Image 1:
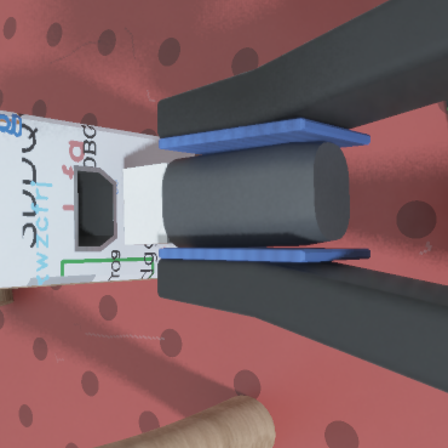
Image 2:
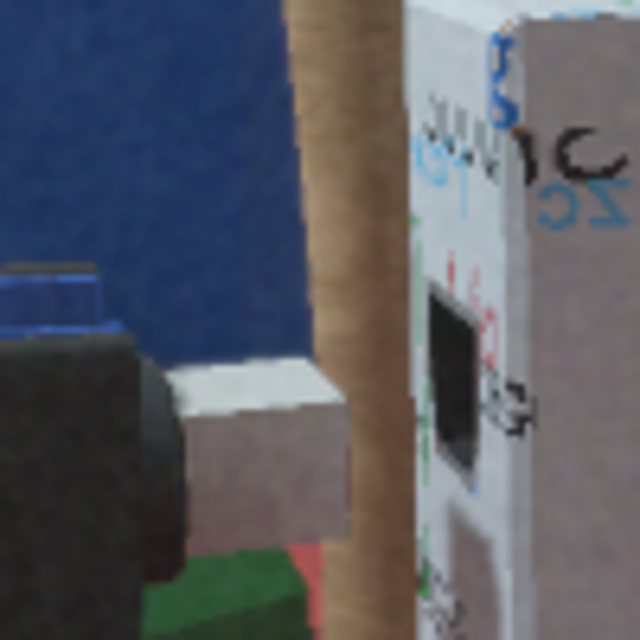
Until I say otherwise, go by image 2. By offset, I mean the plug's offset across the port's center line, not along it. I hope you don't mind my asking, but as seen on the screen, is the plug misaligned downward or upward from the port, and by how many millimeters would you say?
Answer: Downward, 4 mm
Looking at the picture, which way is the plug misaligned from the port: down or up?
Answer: Down
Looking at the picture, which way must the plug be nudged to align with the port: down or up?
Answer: Up
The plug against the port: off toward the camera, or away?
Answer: away
